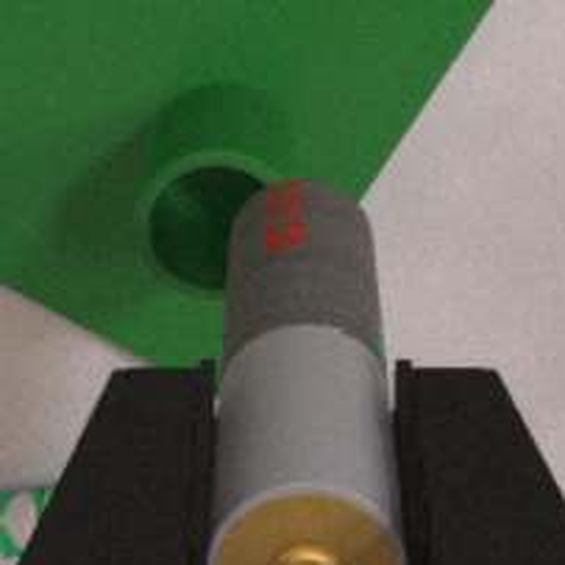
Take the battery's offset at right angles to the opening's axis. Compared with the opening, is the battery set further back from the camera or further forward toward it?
Further forward
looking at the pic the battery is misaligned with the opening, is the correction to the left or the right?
to the left
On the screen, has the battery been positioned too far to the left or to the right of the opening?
It has been positioned too far to the right.
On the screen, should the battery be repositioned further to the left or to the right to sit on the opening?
It should be repositioned further to the left.
